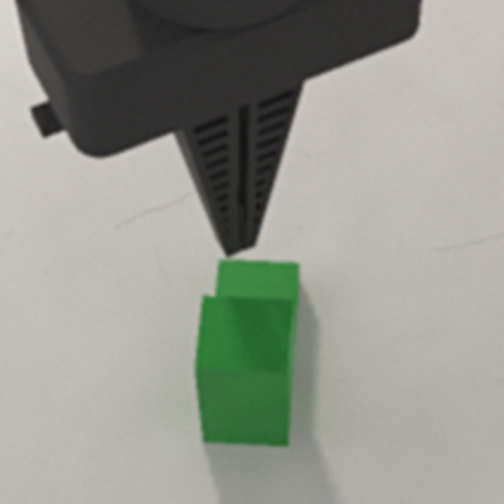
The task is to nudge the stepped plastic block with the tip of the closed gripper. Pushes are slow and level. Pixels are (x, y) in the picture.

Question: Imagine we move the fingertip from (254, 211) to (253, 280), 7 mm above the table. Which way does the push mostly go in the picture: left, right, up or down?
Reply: down

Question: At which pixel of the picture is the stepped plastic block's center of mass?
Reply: (248, 359)

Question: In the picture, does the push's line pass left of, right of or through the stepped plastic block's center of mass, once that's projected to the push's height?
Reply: Through it

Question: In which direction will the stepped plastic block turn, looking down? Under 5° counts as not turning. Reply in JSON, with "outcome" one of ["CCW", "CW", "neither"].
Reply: {"outcome": "neither"}
